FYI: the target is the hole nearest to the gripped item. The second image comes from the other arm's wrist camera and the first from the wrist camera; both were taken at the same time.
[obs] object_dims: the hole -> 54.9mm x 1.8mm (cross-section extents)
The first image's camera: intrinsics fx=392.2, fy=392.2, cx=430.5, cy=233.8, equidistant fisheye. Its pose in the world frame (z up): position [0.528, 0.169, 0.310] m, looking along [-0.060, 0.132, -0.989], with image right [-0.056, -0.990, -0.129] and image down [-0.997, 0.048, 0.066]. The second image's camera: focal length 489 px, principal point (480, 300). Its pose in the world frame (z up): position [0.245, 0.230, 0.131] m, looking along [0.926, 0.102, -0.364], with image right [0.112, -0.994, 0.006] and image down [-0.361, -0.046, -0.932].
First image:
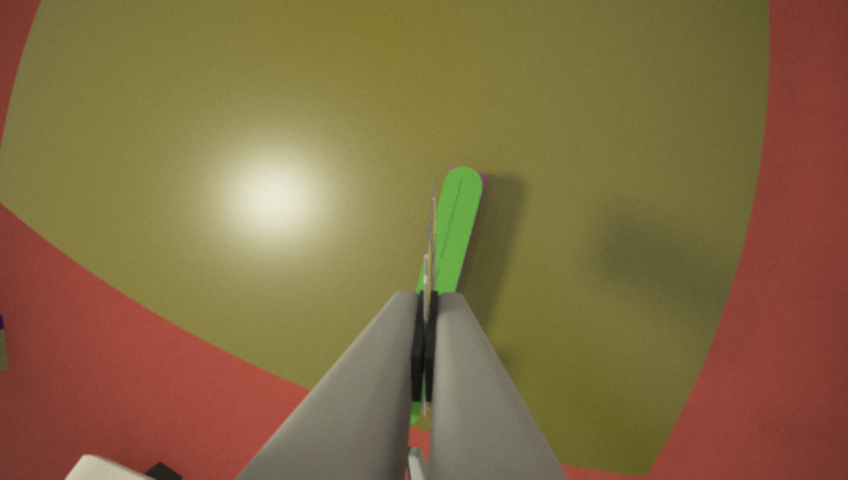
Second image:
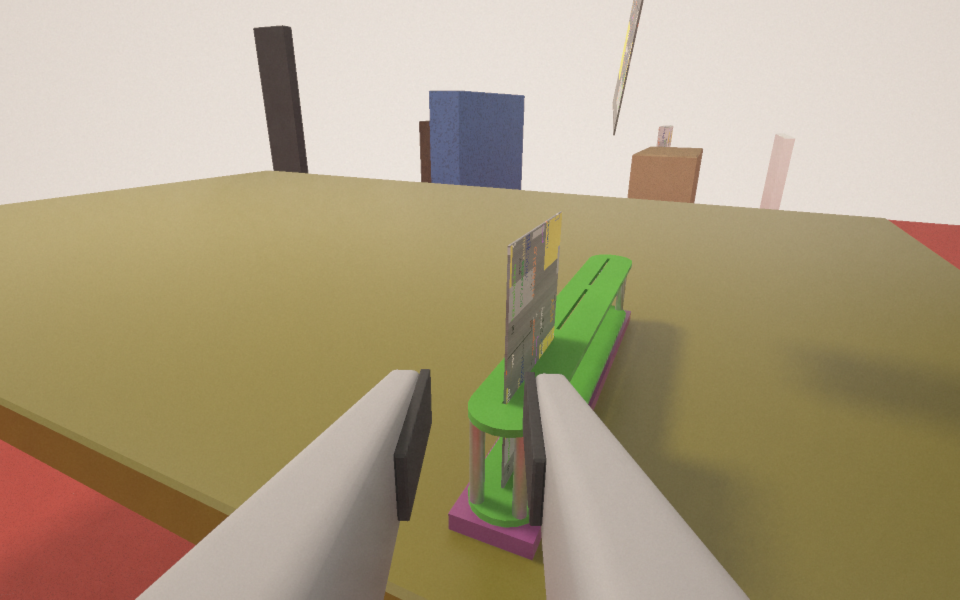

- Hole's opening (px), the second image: (600, 270)
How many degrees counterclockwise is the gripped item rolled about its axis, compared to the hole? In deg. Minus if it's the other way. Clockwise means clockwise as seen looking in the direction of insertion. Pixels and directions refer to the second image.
13
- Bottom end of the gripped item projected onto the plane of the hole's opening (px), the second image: (598, 273)
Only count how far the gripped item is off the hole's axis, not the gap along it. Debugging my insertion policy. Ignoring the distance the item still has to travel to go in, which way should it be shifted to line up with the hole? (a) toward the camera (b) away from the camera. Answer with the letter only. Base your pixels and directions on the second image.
b
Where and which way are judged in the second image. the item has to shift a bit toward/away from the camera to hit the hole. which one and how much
away, 6.2 mm
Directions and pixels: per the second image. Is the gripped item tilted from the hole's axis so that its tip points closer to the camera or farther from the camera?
Farther
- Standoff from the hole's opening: 8.35 cm
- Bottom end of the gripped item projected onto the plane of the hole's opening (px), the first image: (449, 228)
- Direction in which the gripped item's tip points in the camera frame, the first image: [0.04, -0.35, 0.94]
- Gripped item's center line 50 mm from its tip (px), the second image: (637, 3)
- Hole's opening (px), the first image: (451, 219)
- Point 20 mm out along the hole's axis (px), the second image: (603, 236)
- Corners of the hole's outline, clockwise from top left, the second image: (607, 258), (610, 258), (591, 284), (588, 284)
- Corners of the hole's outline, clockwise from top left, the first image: (460, 180), (463, 181), (443, 257), (440, 256)
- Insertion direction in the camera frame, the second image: [-0.01, 0.93, 0.36]
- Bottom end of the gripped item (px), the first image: (435, 237)
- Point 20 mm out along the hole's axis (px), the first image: (449, 220)
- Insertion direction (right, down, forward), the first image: [0.13, -0.07, 0.99]
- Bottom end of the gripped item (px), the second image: (613, 117)
